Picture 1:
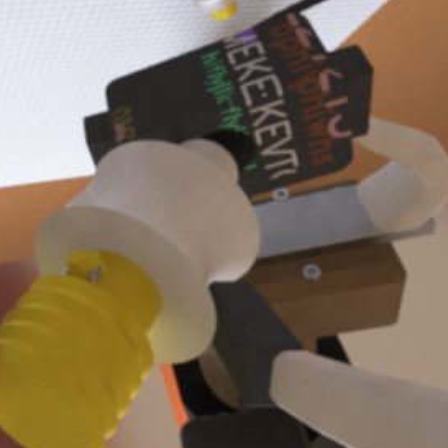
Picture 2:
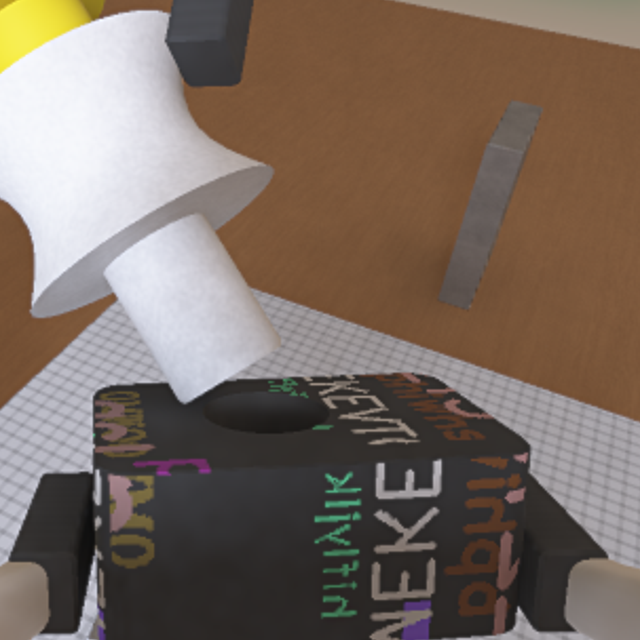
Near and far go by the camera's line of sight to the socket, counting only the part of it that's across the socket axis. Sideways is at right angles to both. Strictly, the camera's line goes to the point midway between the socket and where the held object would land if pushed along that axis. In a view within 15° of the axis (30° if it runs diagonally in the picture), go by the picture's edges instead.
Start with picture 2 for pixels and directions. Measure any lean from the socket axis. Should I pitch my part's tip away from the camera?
Yes.

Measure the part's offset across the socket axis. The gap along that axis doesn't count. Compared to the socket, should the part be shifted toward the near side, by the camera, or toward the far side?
Toward the near side, 1.7 mm.

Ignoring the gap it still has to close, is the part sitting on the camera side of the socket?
No

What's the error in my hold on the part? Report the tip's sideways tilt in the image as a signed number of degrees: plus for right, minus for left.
32°

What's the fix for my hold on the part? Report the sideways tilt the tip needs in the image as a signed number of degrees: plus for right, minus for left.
-32°

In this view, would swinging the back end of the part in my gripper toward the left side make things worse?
Yes

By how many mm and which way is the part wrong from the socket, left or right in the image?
4.2 mm left
